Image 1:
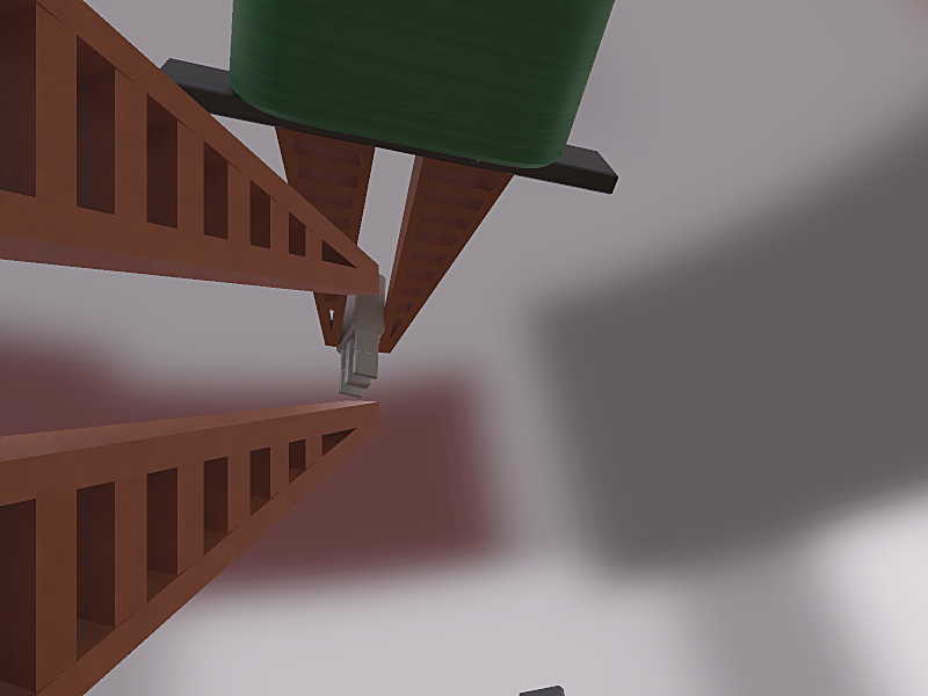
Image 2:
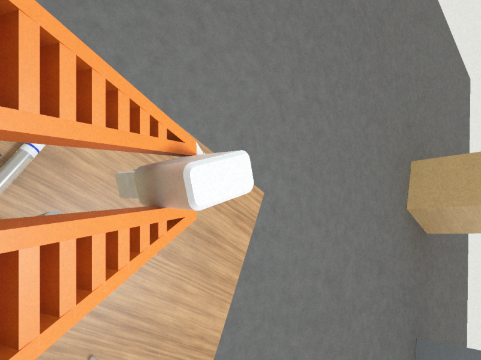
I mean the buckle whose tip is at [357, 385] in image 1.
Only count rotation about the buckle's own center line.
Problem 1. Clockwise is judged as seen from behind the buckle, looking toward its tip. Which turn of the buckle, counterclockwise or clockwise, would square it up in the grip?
clockwise

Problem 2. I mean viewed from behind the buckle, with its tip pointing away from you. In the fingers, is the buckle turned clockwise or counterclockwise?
counterclockwise

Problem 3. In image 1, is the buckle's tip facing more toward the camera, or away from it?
toward
